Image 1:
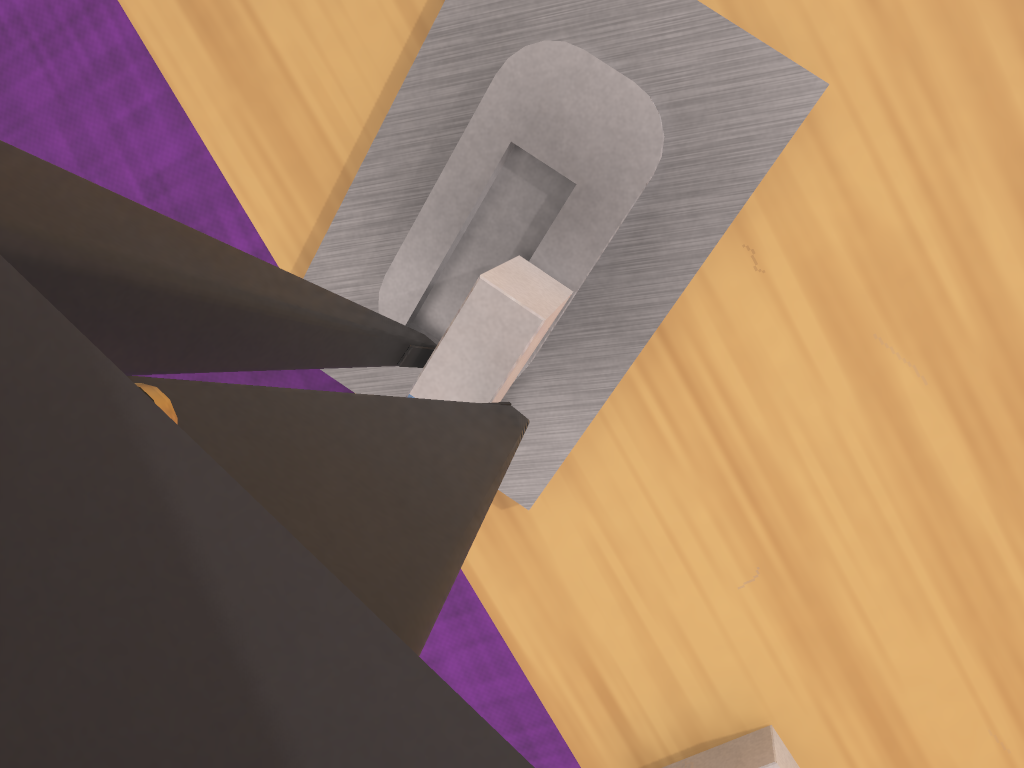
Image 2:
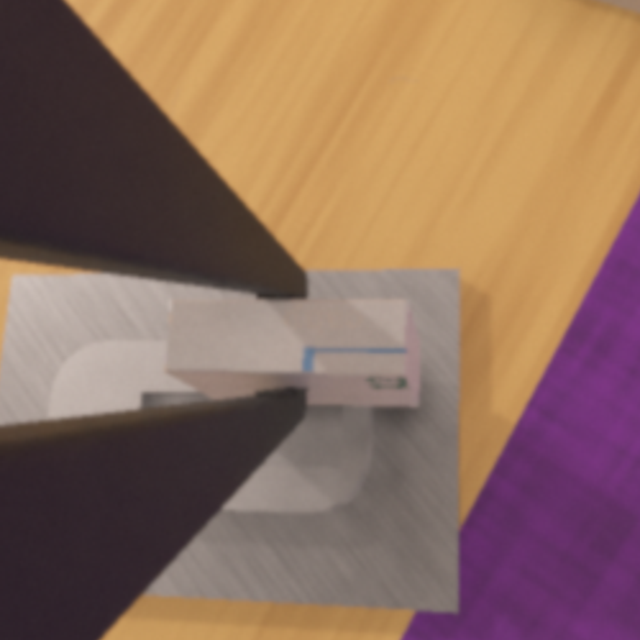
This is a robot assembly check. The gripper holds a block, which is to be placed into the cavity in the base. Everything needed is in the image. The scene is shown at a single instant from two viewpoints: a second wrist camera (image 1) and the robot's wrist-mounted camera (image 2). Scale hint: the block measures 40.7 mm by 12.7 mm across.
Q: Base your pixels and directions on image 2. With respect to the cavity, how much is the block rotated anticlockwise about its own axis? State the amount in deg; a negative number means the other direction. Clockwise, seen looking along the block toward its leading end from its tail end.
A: -1
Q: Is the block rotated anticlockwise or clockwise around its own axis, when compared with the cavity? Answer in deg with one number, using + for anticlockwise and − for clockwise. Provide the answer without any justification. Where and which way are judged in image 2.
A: -1
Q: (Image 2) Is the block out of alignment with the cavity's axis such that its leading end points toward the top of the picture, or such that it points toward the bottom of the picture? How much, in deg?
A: 0 degrees
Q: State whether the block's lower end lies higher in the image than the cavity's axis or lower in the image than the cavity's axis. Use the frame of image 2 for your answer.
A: higher
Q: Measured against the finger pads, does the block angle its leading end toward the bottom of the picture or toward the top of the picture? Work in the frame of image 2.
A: down
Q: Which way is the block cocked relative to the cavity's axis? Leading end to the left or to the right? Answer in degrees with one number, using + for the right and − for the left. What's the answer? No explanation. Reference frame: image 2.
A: 0
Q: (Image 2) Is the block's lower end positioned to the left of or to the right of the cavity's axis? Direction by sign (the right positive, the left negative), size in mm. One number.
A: 16.6
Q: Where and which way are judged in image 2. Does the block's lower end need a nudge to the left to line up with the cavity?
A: yes
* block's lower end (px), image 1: (492, 356)
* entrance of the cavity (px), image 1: (486, 258)
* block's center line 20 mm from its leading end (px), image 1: (466, 381)
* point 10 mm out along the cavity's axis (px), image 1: (473, 264)
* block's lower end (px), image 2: (318, 373)
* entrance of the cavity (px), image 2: (237, 428)
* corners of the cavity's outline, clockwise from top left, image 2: (141, 391), (343, 393), (340, 468), (134, 462)
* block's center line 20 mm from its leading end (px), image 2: (297, 350)
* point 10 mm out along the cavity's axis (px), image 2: (223, 421)
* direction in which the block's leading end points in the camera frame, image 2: [0.17, 0.23, 0.96]
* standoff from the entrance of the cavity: 0.2 mm
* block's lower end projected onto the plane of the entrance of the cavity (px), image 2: (318, 373)
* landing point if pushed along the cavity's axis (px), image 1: (493, 356)
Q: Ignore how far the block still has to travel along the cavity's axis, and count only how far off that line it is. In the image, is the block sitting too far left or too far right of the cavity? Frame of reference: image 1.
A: Right
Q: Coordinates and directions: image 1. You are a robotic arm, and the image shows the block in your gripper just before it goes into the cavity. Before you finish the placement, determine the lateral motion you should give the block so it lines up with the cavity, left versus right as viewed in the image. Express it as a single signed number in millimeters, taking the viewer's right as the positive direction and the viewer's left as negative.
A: -1.3 mm
